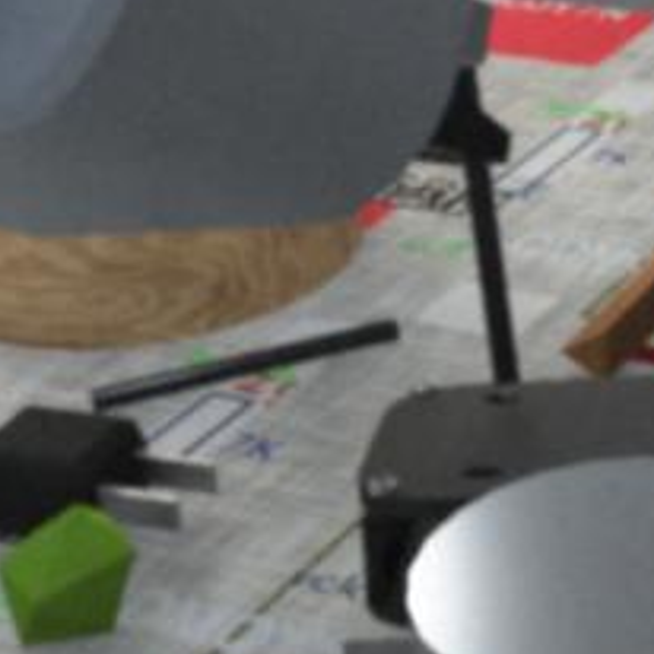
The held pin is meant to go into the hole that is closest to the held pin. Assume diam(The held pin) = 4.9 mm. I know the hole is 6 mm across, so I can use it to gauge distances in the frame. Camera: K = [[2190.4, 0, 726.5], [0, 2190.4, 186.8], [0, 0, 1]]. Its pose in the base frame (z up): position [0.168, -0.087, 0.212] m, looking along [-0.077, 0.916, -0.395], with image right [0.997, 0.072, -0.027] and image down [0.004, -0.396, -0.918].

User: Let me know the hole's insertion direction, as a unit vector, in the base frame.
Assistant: [0.03, -0.24, -0.97]
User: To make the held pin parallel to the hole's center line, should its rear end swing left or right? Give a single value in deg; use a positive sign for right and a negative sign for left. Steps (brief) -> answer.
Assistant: Tip at (507, 382)
50 mm back along its center line: (467, 104)
If it were straight, that would be at (492, 104)
The difference has a component of 24.6 px left
At about 5.72 px/mm, that's 24.6 / 5.72 = 4.3 mm
Its rear end leans asin(4.3 / 50) = 5° that way, so its tip points right
Answer: +5
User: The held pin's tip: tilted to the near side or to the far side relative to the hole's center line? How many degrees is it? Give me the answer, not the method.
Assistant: Near side, 6 degrees
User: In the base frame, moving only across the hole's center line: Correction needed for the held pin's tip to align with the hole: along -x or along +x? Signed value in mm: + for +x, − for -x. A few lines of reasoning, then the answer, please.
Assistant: Move right ≈ -1.2 mm, along [0.98, 0.19, -0.02]
Move to the far side ≈ 1.0 mm, along [-0.19, 0.95, -0.24]
x: -1.2 × 0.98 + 1.0 × -0.19 = -1.4 mm
Answer: -1.4
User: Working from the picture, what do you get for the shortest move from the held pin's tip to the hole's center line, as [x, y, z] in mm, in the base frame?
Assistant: [-1.4, 0.7, -0.2]
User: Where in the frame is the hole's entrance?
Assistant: (501, 398)
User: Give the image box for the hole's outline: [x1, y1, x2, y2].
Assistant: [484, 393, 518, 402]
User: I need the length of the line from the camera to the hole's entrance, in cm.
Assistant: 39.6 cm
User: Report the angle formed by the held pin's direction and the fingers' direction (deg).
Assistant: 68 degrees
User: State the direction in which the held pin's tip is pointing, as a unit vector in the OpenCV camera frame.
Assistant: [0.13, 0.99, 0.07]
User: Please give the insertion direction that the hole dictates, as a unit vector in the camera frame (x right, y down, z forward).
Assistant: [0.04, 0.99, 0.16]
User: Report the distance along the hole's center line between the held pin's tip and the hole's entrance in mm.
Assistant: 3.0 mm
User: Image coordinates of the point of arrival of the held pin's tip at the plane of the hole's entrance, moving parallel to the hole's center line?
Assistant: (508, 398)
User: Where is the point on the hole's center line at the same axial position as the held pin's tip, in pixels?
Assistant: (500, 381)
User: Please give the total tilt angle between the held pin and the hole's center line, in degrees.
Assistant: 8 degrees
